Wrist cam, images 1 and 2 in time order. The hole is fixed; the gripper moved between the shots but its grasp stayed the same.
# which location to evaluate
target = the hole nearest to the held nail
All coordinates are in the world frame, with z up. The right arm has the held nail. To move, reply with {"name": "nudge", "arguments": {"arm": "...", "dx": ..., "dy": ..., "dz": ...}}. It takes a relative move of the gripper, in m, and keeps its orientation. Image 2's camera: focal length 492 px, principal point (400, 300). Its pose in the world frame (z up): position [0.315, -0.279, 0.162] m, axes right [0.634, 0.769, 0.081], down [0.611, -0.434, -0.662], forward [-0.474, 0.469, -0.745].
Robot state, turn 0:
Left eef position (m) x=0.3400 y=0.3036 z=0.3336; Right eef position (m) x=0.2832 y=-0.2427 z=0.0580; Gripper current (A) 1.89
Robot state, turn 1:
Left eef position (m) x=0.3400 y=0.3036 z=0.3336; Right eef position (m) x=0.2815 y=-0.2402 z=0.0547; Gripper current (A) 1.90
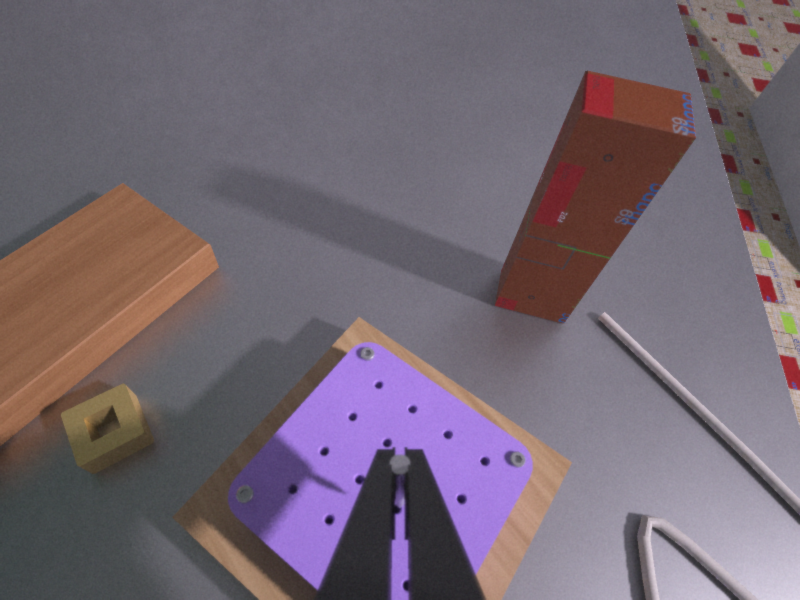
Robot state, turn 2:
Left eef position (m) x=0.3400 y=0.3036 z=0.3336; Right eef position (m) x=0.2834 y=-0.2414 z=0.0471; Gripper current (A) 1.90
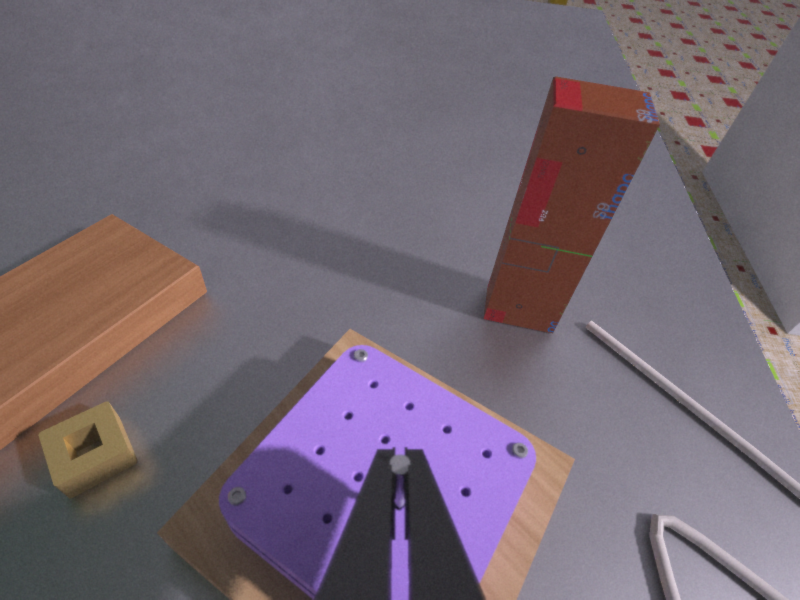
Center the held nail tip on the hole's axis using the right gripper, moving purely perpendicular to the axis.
{"name": "nudge", "arguments": {"arm": "right", "dx": -0.0013, "dy": 0.0007, "dz": 0.0000}}
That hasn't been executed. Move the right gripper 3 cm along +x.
{"name": "nudge", "arguments": {"arm": "right", "dx": 0.0300, "dy": 0.0000, "dz": 0.0000}}
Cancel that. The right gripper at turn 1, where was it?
x=0.2815 y=-0.2402 z=0.0547
